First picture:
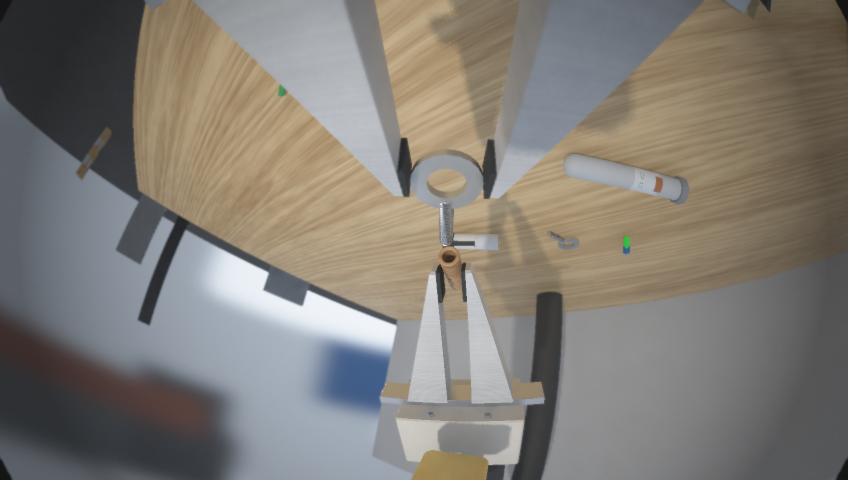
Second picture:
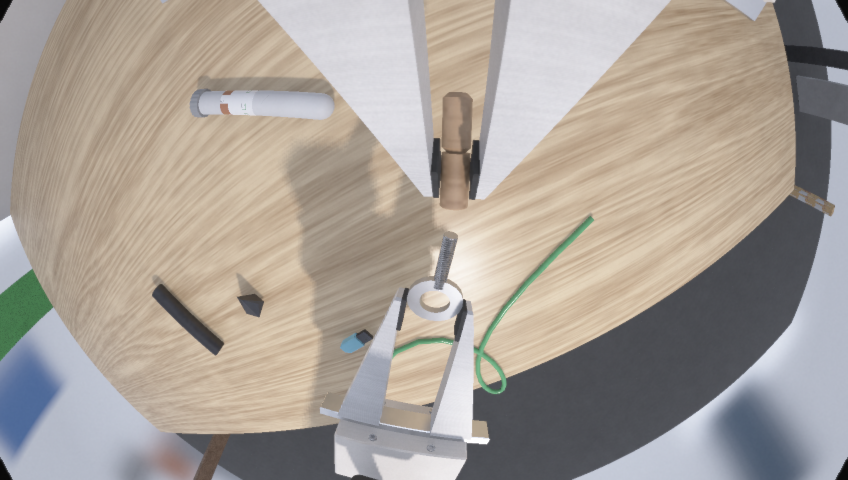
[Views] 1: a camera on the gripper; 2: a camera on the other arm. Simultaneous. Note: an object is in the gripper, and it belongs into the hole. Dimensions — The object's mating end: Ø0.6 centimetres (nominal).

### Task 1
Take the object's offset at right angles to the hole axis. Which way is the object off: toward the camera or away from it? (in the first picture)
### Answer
Away from the camera, 2 mm.

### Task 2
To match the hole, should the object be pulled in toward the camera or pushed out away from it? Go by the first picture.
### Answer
Pulled in

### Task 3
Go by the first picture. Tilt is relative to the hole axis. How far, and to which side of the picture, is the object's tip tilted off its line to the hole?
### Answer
11° to the left

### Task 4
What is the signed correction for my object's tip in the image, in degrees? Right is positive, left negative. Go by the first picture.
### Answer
11°

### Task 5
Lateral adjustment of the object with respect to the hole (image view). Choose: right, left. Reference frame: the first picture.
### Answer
Left

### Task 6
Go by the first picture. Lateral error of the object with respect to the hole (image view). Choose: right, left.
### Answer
Right

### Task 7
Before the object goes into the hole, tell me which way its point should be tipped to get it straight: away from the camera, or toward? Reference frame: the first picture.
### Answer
Away

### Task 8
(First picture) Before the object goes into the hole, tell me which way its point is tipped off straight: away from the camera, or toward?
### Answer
Toward
